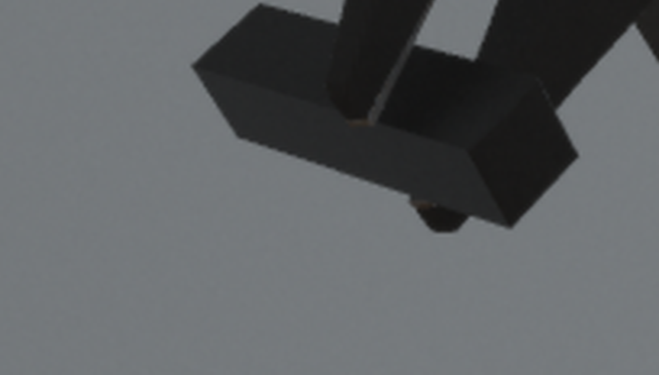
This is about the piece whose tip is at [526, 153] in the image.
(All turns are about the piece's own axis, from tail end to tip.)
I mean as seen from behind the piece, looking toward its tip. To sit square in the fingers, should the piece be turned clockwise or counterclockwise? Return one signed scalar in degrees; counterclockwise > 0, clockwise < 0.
-5.9
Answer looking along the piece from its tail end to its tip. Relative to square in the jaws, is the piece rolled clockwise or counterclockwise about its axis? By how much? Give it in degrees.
5.9 degrees counterclockwise
